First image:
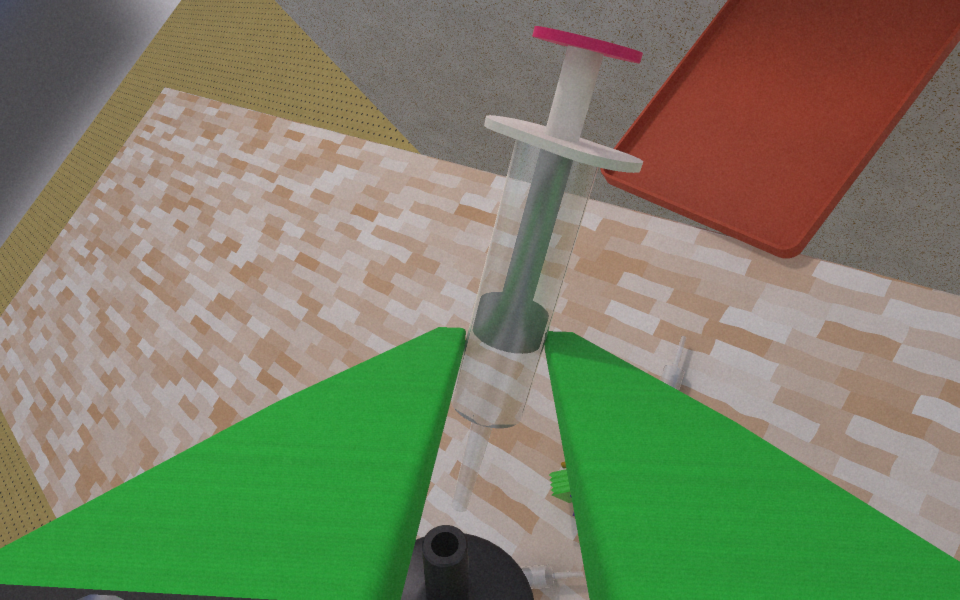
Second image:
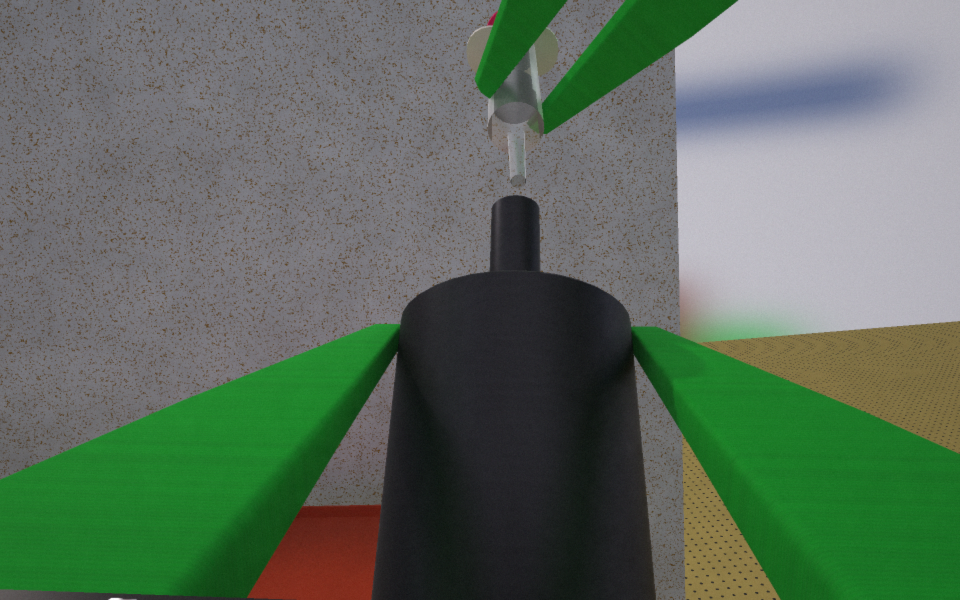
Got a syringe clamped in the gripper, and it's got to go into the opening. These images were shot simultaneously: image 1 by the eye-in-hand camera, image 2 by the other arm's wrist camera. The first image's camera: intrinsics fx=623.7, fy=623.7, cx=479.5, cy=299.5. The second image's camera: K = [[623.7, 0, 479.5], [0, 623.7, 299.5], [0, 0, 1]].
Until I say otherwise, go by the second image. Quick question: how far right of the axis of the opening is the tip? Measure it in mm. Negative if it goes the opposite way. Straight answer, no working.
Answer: +0.6

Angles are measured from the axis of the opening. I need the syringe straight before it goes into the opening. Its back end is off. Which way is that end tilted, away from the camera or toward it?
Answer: Away from the camera.

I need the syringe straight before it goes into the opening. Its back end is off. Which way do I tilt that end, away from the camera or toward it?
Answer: Toward the camera.

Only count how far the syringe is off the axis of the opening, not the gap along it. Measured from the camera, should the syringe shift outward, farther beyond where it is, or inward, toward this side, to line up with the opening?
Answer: Inward

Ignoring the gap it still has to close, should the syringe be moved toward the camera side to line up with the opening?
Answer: Yes
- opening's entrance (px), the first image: [444, 544]
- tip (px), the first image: [459, 506]
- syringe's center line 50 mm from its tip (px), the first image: [520, 287]
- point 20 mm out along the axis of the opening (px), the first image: [441, 486]
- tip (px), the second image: [518, 181]
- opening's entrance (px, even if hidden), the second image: [515, 208]
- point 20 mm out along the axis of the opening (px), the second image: [516, 136]
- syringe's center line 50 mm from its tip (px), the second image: [513, 86]
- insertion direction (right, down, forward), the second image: [-0.03, 0.88, -0.48]
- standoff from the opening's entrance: 10.5 mm
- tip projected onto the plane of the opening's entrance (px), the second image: [518, 219]
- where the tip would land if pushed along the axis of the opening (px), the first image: [460, 535]

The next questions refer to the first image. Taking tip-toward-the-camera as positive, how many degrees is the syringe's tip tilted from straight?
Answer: 13 degrees

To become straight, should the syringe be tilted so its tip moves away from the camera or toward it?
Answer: It should be tilted so its tip moves away from the camera.

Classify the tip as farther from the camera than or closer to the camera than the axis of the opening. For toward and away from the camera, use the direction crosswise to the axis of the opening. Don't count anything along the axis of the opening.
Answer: farther

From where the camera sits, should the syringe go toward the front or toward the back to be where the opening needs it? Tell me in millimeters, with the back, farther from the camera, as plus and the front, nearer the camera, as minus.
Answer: -1.9 mm
